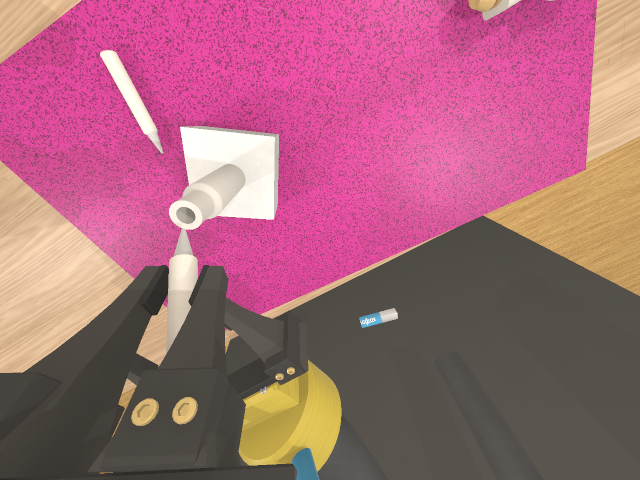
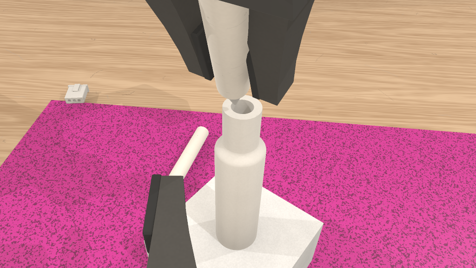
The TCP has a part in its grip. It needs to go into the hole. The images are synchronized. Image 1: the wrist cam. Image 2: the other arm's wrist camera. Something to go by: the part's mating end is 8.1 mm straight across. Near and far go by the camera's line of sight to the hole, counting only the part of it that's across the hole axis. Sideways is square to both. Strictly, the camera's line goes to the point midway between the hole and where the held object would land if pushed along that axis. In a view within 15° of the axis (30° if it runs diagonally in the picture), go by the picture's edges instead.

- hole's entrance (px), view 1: (185, 215)
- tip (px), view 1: (183, 229)
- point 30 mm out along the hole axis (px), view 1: (149, 245)
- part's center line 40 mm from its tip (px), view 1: (183, 311)
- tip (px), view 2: (235, 102)
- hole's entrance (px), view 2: (242, 106)
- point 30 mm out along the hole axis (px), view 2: (246, 32)
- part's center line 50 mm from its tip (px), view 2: (227, 27)
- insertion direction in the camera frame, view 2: [-0.03, 0.74, 0.67]
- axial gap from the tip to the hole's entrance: 5 mm
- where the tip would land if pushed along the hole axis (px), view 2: (234, 113)
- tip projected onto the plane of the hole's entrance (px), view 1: (188, 225)

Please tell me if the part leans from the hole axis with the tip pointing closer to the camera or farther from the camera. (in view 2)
farther

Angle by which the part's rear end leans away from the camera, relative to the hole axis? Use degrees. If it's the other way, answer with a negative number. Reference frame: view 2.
-33

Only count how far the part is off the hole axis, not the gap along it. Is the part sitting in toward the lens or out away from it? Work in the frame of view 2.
in

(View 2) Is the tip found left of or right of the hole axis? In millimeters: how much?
left, 3 mm

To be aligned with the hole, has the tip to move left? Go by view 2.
no

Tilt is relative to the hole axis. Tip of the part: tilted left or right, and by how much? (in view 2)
Right by 2°
